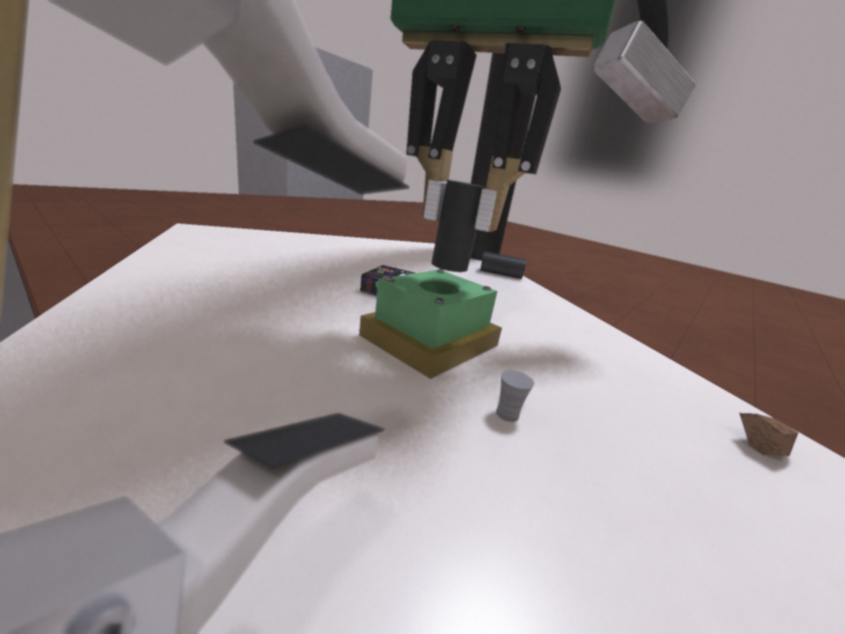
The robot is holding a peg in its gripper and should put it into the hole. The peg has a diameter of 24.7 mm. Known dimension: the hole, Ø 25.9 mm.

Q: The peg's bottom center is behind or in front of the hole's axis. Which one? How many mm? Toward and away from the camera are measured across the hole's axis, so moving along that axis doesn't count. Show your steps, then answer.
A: Bottom at (449, 266), hole at (439, 287)
Gap along the axis ≈ 12.0 mm
Pushed straight in, it lands at (446, 283)
Its miss has a component of 5.2 px away from the viewer
Scale that way ≈ 0.45 px/mm
Offset = 5.2 / 0.45 = 11.6 mm
Final answer: Behind, 11.6 mm
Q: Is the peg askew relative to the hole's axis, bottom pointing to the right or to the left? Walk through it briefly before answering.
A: Bottom at (449, 266)
50 mm back along its center line: (466, 187)
If it were straight, that would be at (463, 186)
The difference has a component of 2.9 px to the right
At about 1.65 px/mm, that's 2.9 / 1.65 = 1.8 mm
Its rear end leans asin(1.8 / 50) = 2° that way, so its bottom points to the left
Final answer: Left
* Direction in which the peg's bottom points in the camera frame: [-0.18, 0.90, 0.39]
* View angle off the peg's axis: 75 deg
